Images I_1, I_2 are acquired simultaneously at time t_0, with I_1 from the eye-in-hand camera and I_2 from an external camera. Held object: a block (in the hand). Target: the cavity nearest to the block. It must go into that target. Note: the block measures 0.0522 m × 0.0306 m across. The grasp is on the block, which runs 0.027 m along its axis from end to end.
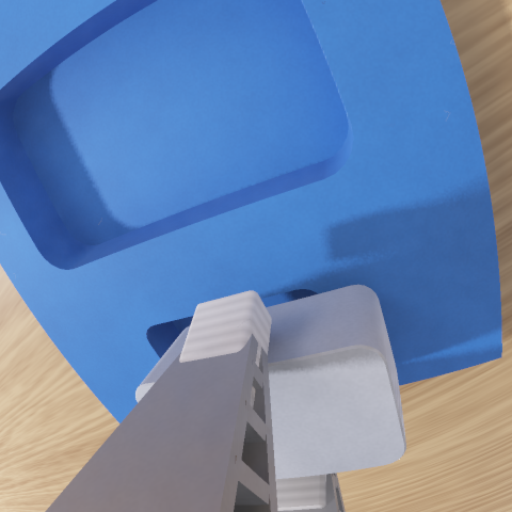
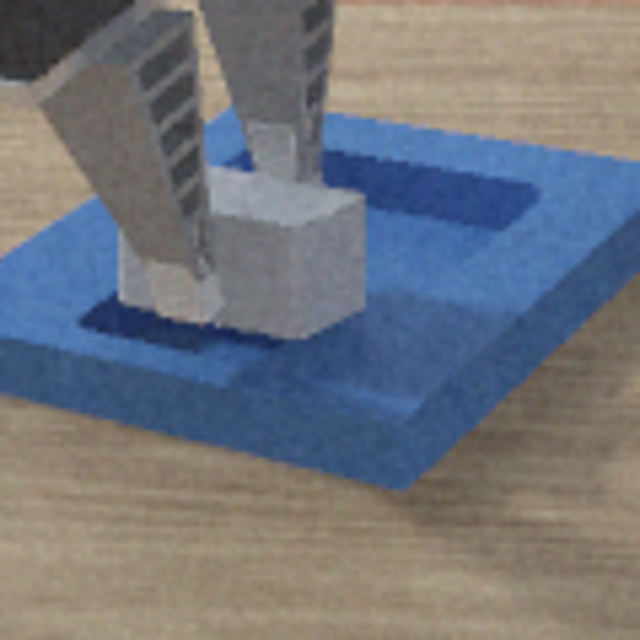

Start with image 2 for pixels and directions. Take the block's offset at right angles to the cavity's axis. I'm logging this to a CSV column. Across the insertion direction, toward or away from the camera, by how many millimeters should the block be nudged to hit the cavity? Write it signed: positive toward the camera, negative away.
-8.4
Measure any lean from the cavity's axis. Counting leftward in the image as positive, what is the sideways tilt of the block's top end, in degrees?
-7°
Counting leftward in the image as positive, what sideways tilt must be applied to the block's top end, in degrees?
7°
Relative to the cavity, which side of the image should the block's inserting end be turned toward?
Right
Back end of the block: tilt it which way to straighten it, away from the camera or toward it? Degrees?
Toward the camera, 8°
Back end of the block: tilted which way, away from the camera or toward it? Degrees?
Away from the camera, 8°
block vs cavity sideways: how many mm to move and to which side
10.3 mm, left
